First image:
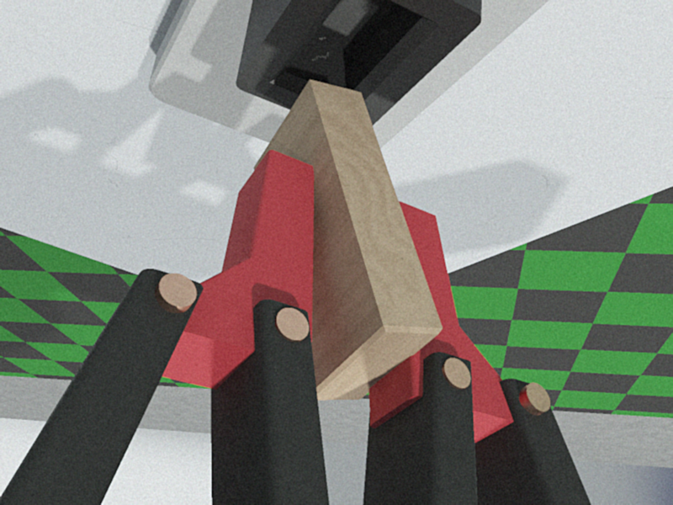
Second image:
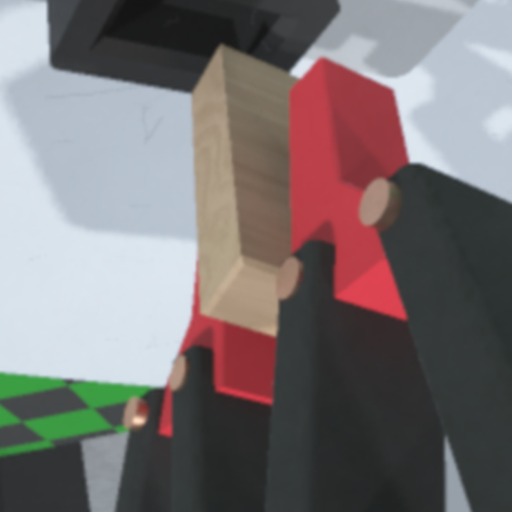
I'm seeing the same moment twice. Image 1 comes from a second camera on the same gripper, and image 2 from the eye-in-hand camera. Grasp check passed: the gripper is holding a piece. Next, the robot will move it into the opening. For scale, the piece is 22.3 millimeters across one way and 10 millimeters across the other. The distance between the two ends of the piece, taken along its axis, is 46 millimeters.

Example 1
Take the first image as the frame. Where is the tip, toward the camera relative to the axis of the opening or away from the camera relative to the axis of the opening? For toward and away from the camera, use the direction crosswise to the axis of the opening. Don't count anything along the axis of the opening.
Away
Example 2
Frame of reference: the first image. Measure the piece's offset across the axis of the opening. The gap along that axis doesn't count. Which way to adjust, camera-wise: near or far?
Near.
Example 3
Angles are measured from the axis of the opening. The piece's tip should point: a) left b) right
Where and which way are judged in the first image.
b
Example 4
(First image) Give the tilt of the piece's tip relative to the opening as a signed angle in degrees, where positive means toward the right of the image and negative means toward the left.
-18°
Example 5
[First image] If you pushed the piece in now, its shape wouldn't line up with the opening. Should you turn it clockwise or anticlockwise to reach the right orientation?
Turn it anticlockwise.
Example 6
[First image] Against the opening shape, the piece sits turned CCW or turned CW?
CW
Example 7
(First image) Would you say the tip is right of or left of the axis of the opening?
Left
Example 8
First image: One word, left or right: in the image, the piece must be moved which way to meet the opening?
right
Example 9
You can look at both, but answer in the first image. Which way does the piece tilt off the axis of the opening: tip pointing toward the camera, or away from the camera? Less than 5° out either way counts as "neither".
Away
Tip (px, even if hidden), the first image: x=304, y=128
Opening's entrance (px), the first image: x=348, y=55
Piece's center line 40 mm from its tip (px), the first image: x=360, y=329
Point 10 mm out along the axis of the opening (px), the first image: x=342, y=103
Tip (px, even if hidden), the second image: x=270, y=94
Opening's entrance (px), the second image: x=195, y=34
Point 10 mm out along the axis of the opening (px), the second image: x=205, y=84
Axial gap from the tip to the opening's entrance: 8.3 mm
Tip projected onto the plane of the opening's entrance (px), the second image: x=260, y=54
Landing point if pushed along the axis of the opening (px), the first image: x=310, y=90
